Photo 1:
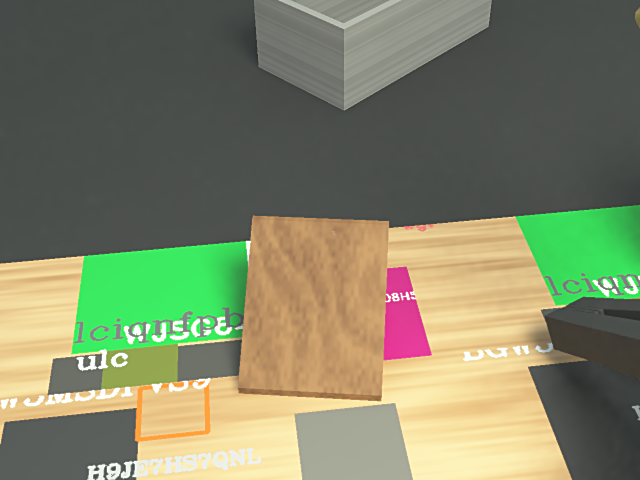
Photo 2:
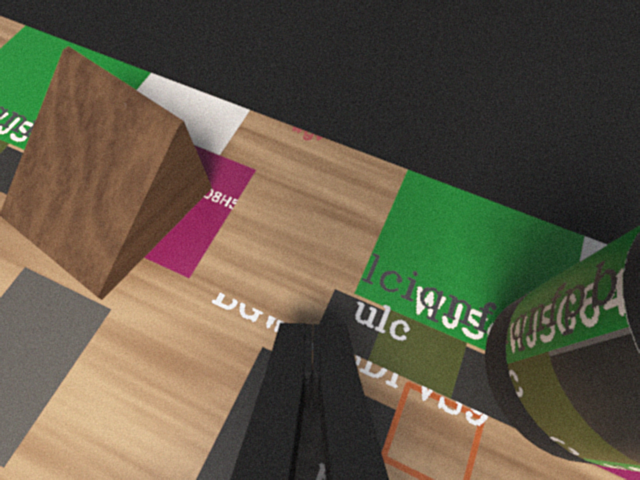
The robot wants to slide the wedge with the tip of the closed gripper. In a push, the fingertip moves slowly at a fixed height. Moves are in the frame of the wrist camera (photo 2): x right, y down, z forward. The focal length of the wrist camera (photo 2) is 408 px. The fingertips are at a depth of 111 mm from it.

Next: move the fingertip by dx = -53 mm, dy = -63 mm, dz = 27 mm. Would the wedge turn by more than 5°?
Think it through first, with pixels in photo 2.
The push goes from [312, 340] to [158, 134].
In photo 2, it goes mostly up.
The center of mass is at [111, 169]. Projected to the push's height, it's at [108, 166].
The push's line passes right of the center of mass.
Pushing up, right of the center of mass, turns it counterclockwise.
Answer: Yes.

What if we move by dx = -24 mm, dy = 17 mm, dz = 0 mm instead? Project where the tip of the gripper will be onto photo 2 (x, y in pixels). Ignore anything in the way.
[223, 401]
